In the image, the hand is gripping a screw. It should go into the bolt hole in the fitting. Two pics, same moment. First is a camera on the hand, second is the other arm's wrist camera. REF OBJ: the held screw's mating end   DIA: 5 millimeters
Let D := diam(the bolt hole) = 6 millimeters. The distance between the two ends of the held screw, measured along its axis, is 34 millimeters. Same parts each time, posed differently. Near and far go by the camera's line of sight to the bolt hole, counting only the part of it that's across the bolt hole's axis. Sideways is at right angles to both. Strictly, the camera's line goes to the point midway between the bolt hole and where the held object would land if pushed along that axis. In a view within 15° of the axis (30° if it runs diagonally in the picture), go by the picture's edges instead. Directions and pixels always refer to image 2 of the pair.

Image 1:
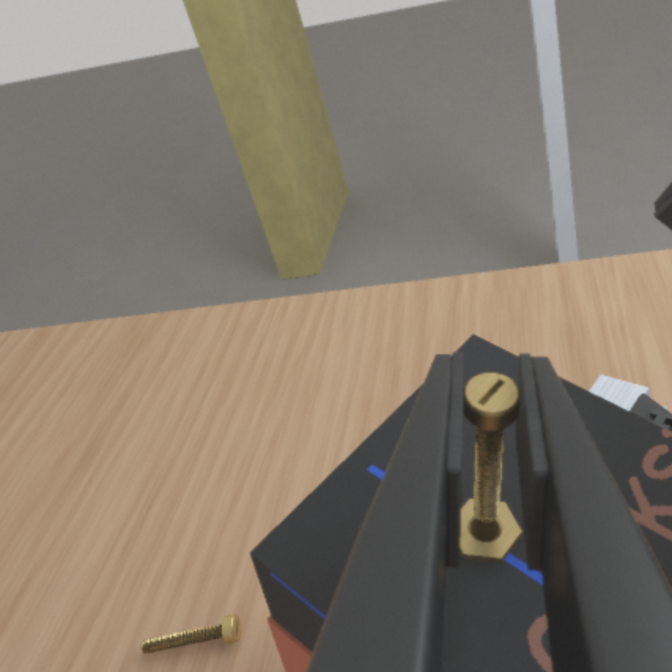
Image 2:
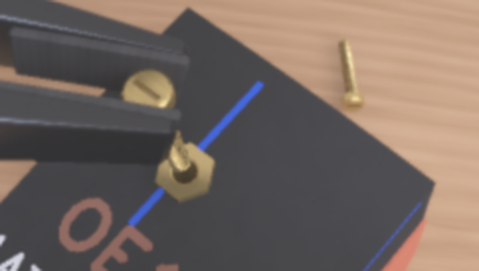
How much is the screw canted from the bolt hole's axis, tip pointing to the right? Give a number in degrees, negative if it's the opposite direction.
0

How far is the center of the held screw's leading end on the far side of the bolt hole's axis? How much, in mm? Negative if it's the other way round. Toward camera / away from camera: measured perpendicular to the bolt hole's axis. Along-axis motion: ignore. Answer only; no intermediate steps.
0

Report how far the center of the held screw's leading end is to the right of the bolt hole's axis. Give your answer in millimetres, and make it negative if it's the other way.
0

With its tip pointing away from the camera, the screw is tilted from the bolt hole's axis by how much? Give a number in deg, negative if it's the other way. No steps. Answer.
0

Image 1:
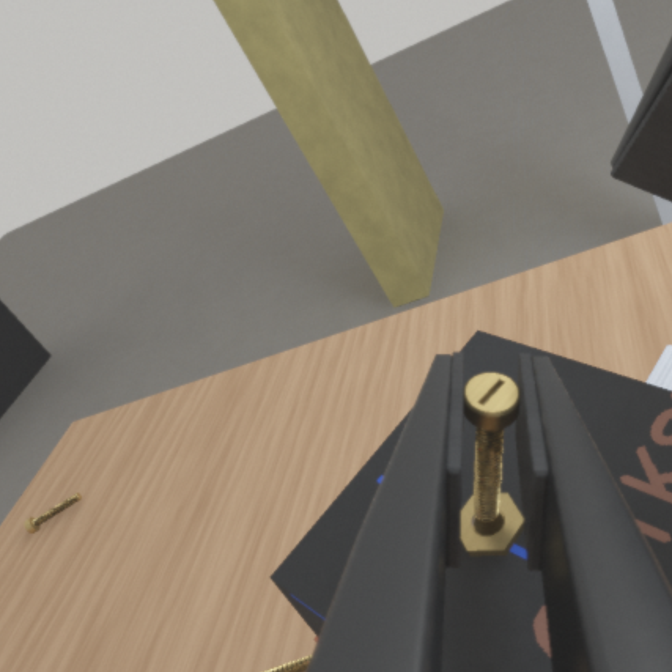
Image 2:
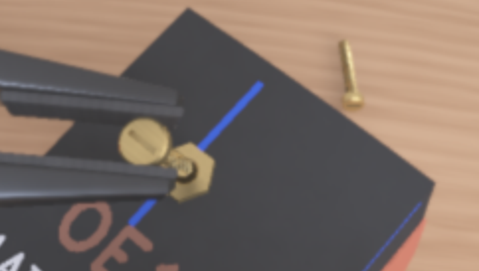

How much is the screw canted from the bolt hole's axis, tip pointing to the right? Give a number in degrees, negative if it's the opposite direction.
8

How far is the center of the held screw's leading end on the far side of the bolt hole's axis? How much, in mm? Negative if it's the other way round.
0

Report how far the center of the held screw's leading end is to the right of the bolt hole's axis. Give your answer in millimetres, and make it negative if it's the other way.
0

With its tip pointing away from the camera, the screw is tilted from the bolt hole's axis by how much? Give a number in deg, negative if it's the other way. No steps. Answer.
12

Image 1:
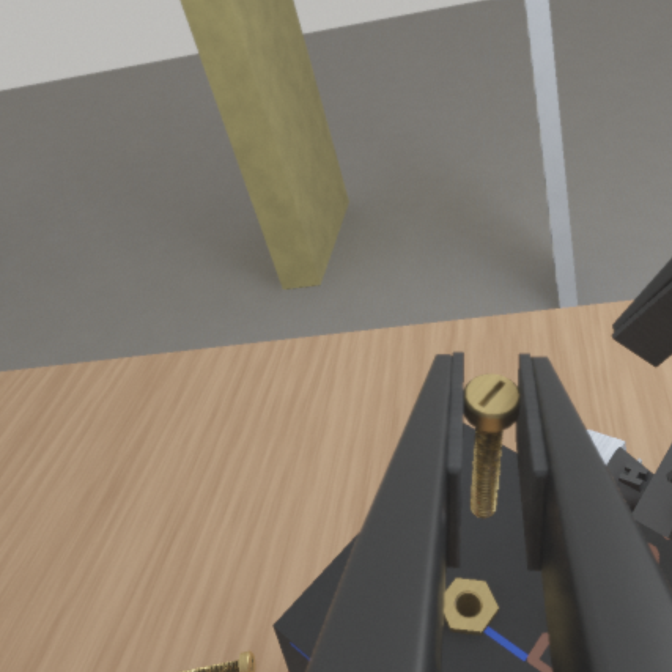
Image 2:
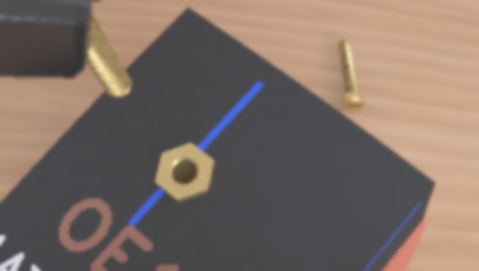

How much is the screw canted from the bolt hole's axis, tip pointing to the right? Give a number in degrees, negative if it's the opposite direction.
2

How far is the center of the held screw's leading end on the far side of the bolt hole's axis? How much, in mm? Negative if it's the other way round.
0

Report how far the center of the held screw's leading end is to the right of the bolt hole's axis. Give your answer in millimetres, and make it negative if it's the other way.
-4
